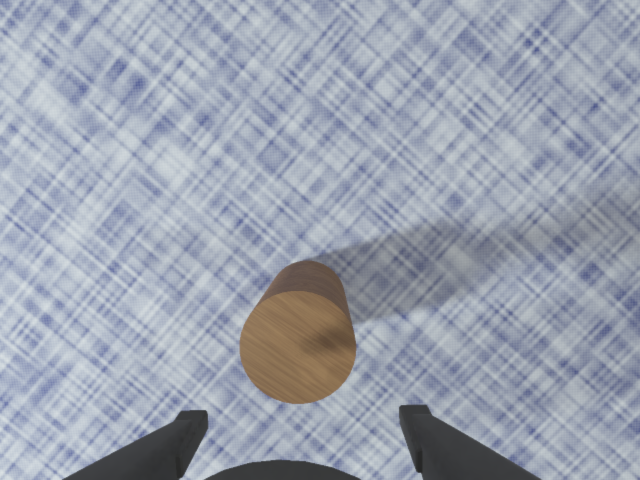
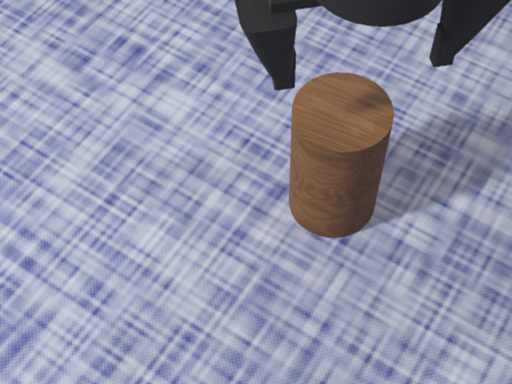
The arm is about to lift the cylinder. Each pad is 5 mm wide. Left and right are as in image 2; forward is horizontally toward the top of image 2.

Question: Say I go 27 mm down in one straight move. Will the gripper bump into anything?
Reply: No.
